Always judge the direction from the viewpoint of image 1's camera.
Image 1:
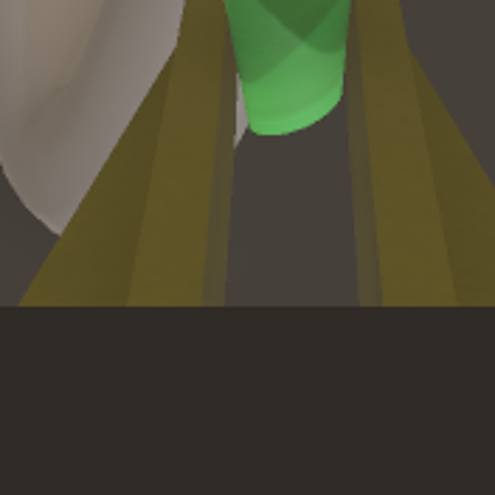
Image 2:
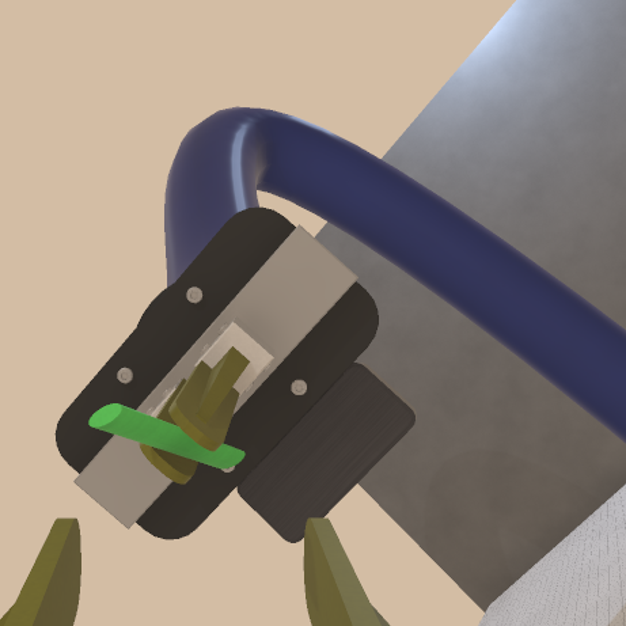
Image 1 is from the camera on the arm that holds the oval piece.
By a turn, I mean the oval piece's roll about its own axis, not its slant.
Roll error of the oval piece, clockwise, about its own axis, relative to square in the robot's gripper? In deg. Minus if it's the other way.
-23
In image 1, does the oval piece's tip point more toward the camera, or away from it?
Away
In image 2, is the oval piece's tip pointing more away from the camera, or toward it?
Toward
